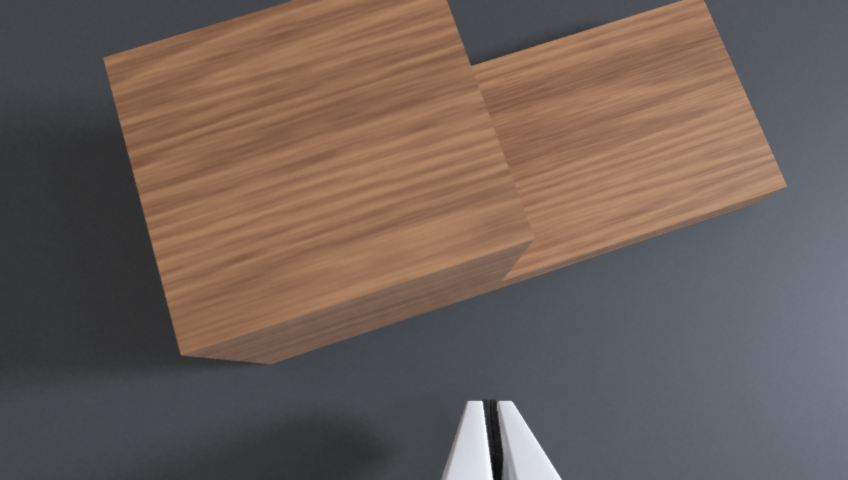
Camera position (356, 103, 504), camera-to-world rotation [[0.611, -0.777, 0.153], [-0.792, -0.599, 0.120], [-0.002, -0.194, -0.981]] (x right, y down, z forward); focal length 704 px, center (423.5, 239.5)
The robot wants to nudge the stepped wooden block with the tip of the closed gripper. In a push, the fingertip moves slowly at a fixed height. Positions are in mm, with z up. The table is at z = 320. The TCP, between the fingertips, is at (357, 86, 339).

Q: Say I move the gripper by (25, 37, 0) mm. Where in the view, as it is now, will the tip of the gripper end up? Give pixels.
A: (427, 239)

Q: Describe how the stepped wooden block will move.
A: It slides along with almost no turn.
